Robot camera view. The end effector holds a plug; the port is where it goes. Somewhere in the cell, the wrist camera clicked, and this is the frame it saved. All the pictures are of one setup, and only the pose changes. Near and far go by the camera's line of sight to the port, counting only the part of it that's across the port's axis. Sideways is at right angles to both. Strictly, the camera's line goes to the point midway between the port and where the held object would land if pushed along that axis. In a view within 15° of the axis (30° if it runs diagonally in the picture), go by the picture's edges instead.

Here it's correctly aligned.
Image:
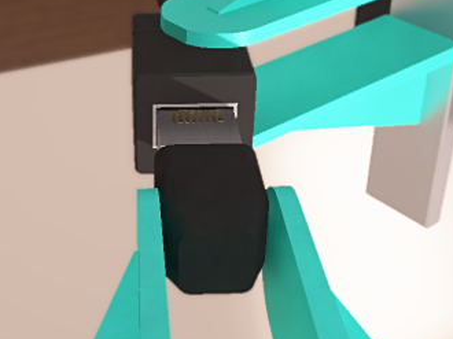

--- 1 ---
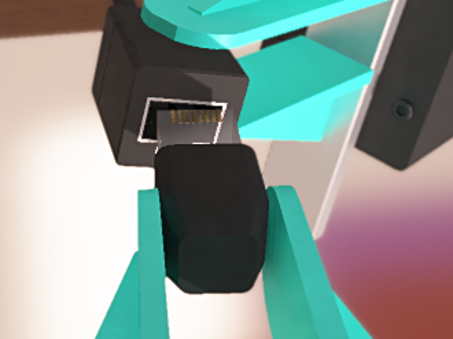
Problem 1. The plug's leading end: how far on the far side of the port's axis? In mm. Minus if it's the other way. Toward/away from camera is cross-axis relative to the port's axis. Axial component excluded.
1

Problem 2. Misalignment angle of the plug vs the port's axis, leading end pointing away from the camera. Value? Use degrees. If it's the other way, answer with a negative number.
5

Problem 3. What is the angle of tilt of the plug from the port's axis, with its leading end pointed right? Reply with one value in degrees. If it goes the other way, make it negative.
9

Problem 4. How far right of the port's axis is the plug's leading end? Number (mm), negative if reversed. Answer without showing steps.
1

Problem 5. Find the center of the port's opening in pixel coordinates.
[182, 122]

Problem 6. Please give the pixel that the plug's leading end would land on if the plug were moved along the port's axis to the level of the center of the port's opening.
[192, 122]

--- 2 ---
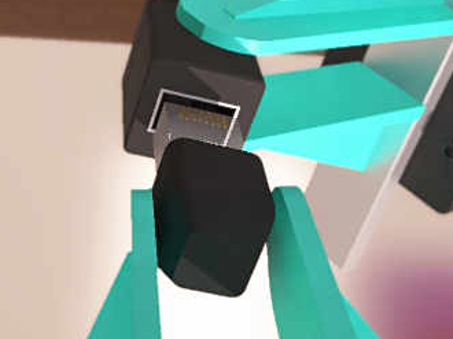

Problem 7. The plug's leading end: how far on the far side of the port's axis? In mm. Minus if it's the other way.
0

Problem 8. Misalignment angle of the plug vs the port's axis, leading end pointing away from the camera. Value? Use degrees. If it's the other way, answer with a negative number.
0

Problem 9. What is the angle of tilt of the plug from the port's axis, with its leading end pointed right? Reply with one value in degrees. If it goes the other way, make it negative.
0

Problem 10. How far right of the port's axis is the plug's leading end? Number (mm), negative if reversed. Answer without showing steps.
0

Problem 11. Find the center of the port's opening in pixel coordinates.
[193, 118]

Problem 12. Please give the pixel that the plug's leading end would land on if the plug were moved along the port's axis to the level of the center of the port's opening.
[193, 119]

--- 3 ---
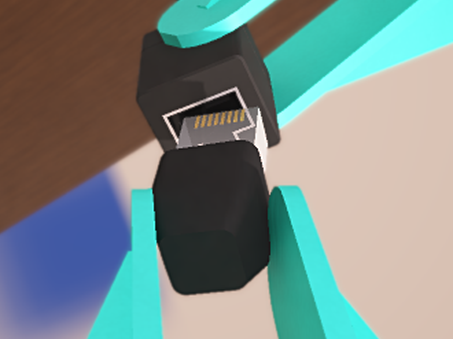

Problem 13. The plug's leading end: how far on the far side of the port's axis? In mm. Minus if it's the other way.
-2

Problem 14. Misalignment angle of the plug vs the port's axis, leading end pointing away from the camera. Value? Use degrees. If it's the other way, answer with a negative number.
1

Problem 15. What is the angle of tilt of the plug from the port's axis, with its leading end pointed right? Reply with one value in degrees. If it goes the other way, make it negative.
7

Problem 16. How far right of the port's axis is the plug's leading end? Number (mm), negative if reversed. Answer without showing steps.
3

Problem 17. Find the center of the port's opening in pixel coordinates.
[209, 120]

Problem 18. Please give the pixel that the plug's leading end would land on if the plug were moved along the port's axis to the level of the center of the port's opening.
[224, 111]

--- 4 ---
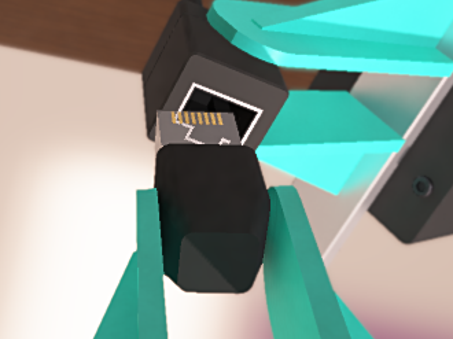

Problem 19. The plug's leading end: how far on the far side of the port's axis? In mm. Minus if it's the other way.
-4

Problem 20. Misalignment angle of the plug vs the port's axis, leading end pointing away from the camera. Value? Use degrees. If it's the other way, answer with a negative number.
0

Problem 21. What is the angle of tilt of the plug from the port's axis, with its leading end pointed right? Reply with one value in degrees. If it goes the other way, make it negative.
0

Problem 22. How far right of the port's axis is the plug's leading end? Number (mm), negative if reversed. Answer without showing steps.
-4

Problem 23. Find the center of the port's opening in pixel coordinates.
[217, 115]

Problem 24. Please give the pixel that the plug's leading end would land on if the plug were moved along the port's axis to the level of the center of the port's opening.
[188, 100]

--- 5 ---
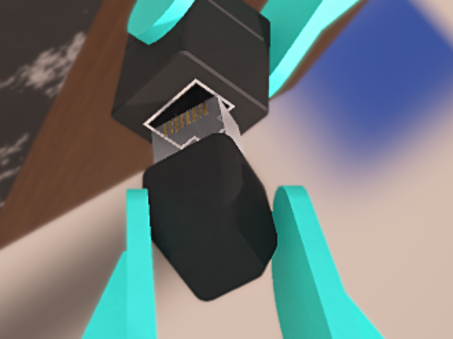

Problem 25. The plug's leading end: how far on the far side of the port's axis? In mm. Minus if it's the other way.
1

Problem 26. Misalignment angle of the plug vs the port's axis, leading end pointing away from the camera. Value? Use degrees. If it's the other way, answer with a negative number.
13

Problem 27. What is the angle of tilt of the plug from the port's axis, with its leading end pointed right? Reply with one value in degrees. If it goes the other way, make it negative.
-8

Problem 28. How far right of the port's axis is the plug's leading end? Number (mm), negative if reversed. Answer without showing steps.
1

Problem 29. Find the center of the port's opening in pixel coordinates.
[188, 115]

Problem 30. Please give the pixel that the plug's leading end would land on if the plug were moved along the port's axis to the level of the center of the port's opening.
[195, 119]

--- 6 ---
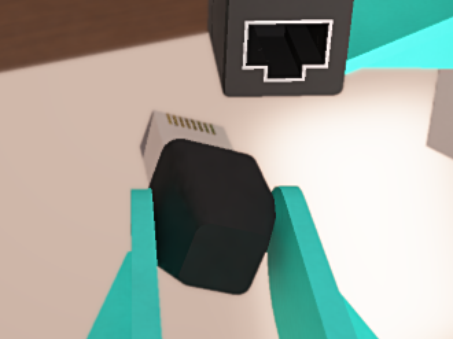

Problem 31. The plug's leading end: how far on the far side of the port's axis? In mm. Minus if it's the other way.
10

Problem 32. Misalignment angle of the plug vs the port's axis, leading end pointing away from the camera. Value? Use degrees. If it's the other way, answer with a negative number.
2

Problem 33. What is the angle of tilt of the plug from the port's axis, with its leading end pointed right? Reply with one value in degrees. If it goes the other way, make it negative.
-6

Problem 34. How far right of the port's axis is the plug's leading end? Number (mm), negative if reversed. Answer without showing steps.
-19

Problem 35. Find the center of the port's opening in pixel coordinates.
[287, 44]

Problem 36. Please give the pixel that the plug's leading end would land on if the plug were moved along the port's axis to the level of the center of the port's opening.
[181, 133]

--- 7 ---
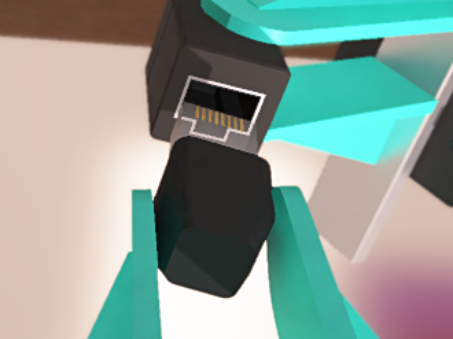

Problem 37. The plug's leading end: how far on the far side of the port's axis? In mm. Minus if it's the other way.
0

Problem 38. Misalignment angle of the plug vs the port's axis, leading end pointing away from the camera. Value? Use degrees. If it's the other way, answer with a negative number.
2

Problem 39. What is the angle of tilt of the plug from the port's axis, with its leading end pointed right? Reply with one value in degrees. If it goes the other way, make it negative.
6

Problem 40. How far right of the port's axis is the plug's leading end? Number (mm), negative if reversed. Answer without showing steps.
-2

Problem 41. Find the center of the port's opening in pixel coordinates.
[219, 105]

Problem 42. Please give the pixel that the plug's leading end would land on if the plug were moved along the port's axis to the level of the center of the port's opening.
[208, 109]
